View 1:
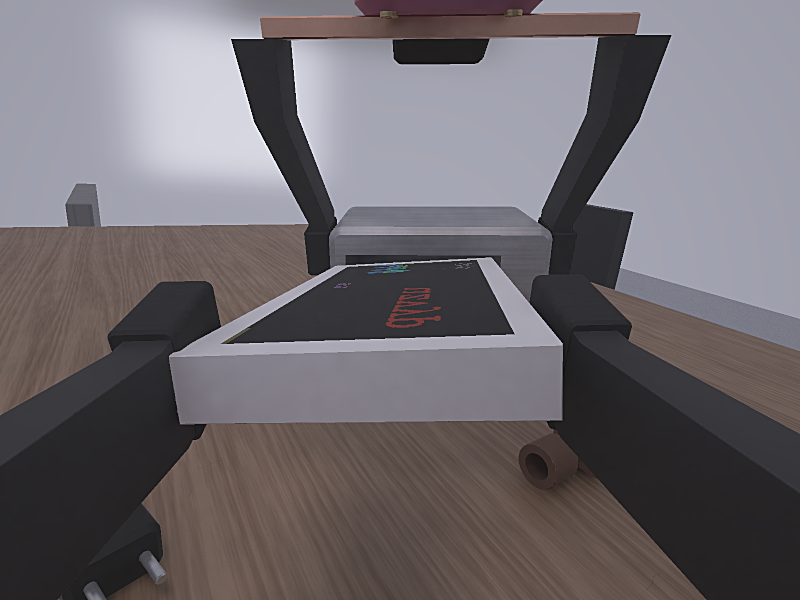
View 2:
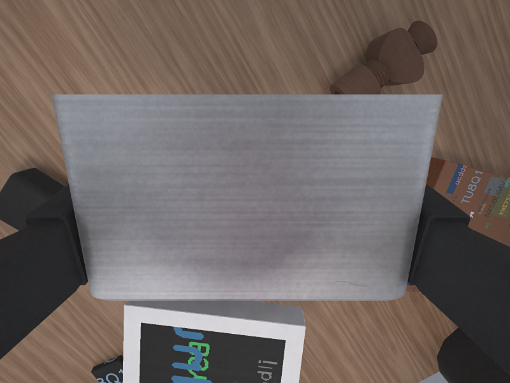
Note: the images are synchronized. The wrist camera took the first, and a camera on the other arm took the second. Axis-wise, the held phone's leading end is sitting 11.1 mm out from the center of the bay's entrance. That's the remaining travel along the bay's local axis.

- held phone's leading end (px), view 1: [412, 276]
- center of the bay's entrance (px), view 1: [422, 273]
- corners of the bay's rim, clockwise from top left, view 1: [345, 254], [501, 255], [498, 291], [346, 290]
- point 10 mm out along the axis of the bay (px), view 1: [423, 281]
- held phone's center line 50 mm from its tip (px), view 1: [396, 309]
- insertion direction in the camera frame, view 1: [0.03, -0.35, 0.94]
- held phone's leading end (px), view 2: [216, 305]
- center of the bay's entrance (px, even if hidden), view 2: [228, 269]
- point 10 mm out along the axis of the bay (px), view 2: [228, 297]
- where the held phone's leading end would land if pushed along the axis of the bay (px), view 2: [215, 273]
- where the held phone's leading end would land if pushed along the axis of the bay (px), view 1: [412, 267]
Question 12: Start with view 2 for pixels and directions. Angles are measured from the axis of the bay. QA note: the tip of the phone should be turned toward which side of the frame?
Left
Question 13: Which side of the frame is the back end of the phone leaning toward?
Left
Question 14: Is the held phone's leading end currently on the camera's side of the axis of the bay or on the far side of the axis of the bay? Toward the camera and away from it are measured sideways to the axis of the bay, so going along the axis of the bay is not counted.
camera's side
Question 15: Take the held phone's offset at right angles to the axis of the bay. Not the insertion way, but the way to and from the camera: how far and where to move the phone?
1.7 mm farther from the camera
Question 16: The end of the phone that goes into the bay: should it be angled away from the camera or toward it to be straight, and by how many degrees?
Toward the camera, 8°
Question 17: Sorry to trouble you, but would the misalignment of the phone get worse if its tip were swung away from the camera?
Yes
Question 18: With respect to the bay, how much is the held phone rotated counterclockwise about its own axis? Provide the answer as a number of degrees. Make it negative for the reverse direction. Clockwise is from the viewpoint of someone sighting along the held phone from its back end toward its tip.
4
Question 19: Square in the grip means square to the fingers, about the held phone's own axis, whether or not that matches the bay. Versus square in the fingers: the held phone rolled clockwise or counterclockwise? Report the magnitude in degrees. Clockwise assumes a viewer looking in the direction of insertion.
counterclockwise, 3°
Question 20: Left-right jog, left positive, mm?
-3.8 mm
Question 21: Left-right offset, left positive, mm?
3.8 mm
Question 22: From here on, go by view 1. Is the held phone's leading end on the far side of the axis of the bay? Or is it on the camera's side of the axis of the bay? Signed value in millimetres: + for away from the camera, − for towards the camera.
-2.4
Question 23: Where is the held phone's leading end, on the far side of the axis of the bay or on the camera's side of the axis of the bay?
camera's side
